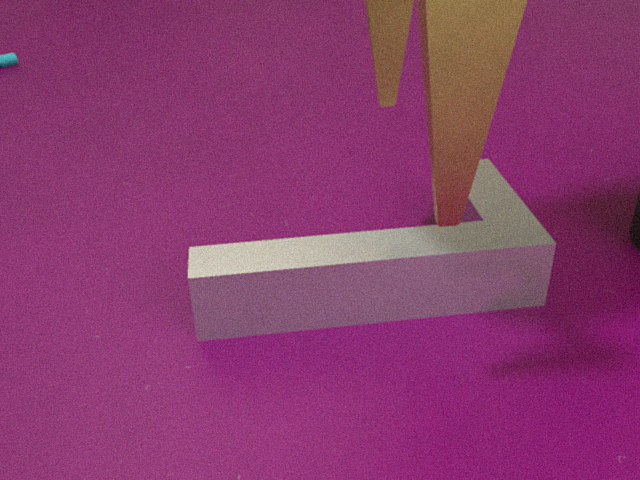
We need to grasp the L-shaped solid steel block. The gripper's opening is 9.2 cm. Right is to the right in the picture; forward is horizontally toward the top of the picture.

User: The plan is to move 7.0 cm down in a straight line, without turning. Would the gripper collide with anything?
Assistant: Yes
